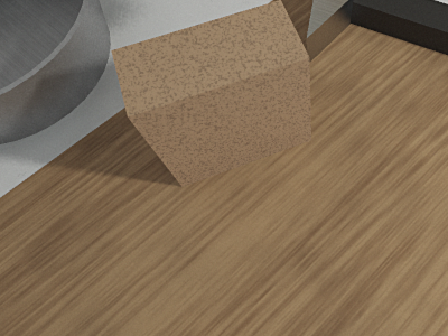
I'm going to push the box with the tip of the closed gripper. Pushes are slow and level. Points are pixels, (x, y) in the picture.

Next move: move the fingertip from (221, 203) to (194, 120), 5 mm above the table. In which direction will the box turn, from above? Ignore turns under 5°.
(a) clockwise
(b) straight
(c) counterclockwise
a

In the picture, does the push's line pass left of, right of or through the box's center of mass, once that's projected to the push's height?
Left of it

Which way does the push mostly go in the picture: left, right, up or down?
up
